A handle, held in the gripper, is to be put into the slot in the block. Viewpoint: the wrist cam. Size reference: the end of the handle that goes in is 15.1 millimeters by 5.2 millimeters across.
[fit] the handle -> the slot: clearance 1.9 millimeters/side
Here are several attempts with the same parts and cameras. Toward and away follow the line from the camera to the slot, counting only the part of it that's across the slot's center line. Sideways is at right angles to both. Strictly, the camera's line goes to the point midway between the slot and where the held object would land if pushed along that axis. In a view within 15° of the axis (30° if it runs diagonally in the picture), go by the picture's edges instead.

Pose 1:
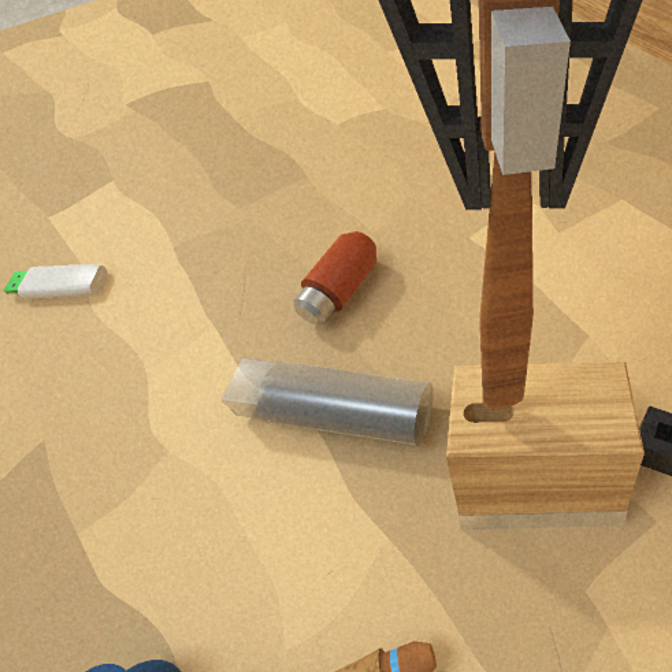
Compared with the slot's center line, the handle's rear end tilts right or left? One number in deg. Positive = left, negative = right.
-2.1

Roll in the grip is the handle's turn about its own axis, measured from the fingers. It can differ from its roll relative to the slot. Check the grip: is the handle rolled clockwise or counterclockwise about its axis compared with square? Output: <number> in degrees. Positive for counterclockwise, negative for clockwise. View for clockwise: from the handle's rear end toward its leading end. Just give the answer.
12.6
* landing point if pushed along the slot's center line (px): (503, 411)
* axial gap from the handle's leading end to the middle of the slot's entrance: 5 mm

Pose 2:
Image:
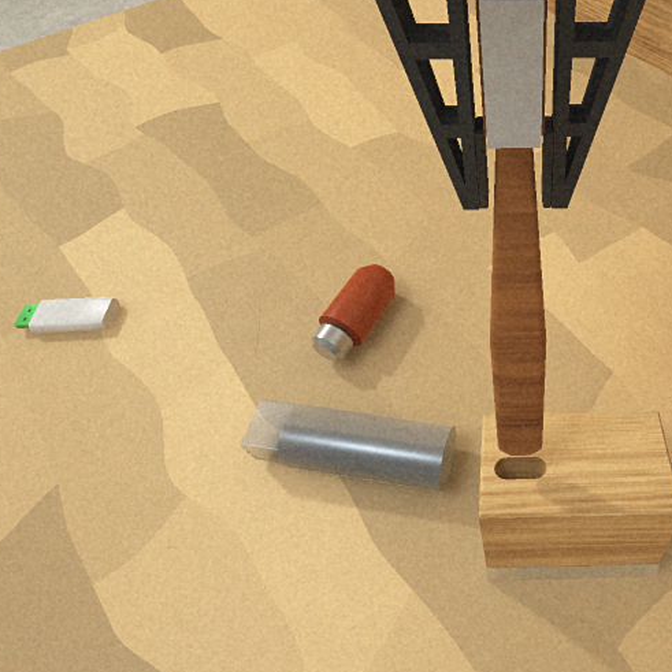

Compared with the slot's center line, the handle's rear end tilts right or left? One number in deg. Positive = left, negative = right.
0.0

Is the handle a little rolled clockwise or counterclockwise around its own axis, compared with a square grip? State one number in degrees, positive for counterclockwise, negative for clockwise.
0.0
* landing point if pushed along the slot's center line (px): (520, 468)
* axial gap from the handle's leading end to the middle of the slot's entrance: 11 mm

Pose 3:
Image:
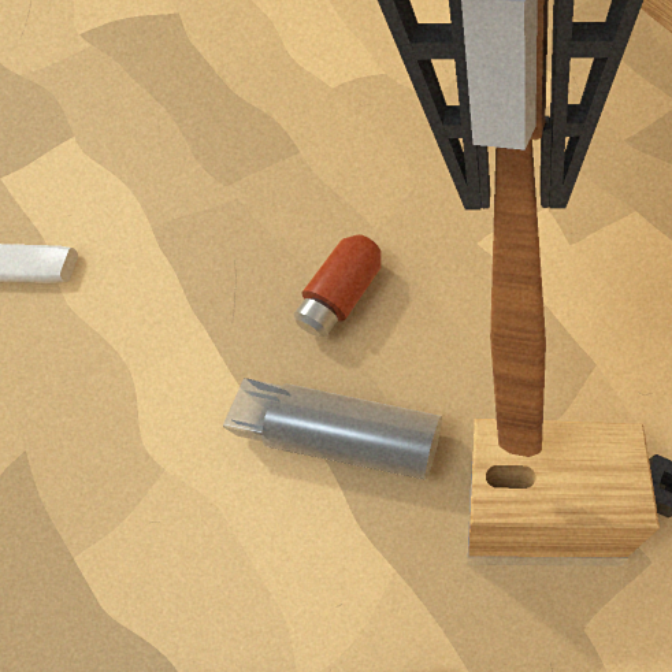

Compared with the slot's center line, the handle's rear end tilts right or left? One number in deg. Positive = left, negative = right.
7.4

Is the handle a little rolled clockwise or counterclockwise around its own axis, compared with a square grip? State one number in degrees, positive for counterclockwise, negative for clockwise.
-13.7
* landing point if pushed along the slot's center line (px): (515, 473)
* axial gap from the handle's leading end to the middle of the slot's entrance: 21 mm

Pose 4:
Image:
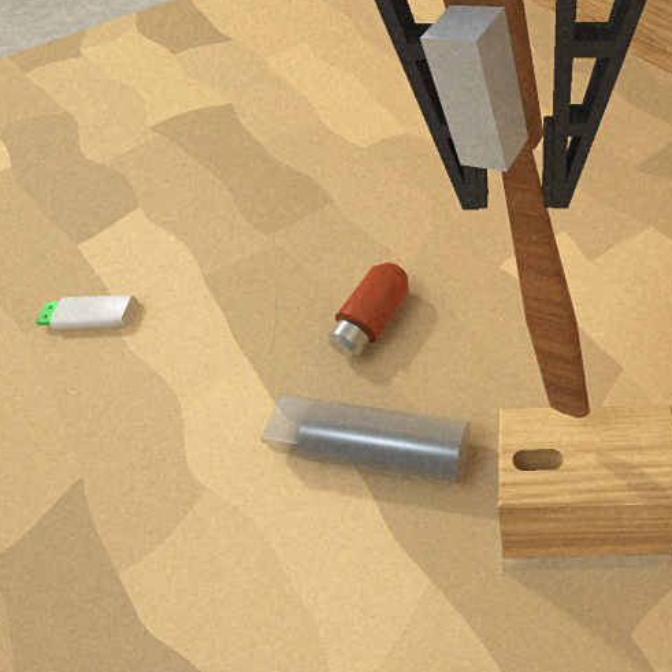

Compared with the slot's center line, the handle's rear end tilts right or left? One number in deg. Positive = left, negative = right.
8.5

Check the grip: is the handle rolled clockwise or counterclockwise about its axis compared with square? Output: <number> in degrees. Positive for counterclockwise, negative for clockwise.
-25.5
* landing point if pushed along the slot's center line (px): (567, 436)
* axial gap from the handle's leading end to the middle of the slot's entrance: 16 mm

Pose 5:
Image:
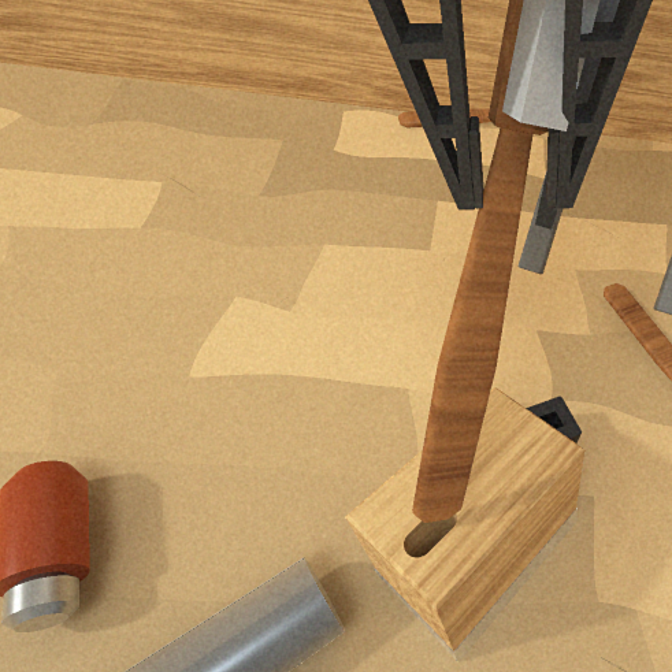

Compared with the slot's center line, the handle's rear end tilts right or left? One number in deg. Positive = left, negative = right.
-18.7

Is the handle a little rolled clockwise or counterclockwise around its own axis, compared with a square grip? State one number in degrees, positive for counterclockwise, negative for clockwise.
21.4
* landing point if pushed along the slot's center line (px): (438, 526)
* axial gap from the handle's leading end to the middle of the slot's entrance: 7 mm

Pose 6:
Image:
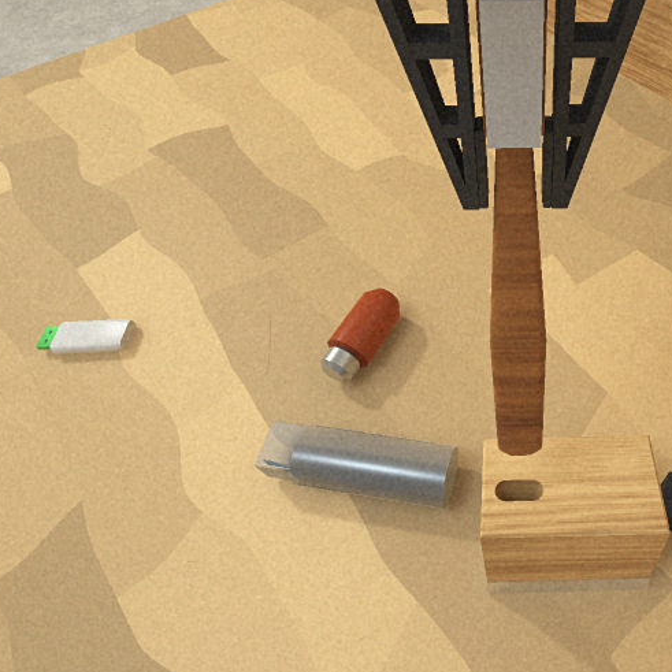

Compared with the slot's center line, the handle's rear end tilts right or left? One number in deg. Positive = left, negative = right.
0.0

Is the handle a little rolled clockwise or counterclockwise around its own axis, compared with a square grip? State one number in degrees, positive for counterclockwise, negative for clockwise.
0.0
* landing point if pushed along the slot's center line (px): (520, 491)
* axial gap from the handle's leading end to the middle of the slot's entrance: 29 mm

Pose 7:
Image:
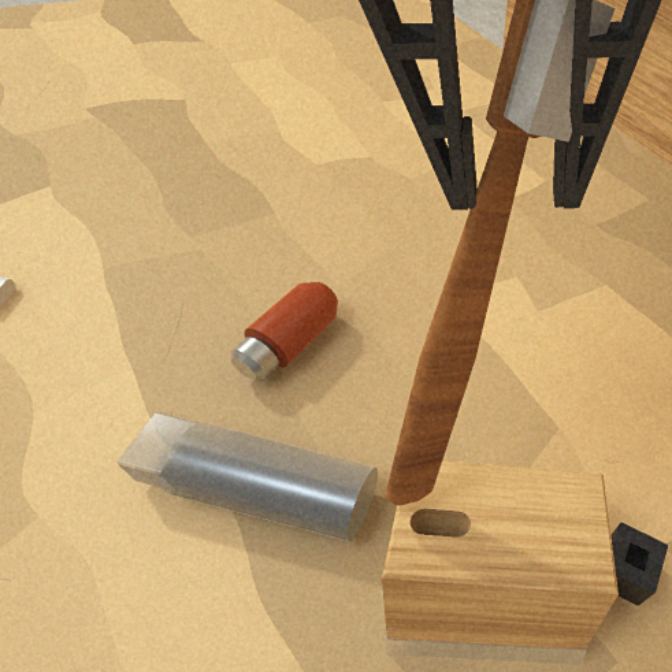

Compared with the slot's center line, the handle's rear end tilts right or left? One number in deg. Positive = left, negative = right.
-10.5

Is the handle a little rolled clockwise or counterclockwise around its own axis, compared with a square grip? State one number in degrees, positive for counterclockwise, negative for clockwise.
30.3
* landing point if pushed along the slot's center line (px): (407, 511)
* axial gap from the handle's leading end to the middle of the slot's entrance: 7 mm

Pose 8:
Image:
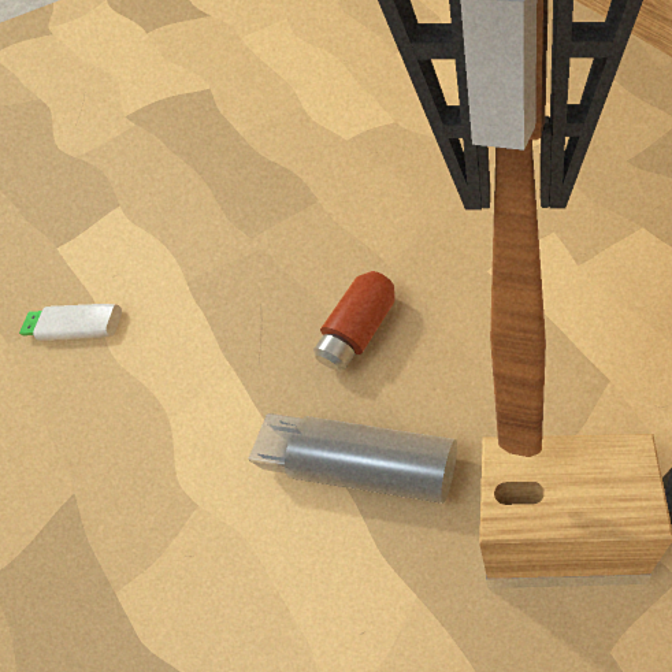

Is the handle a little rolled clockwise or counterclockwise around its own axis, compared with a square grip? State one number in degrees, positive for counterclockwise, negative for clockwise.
-14.3
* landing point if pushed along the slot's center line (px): (520, 481)
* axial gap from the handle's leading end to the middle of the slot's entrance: 24 mm
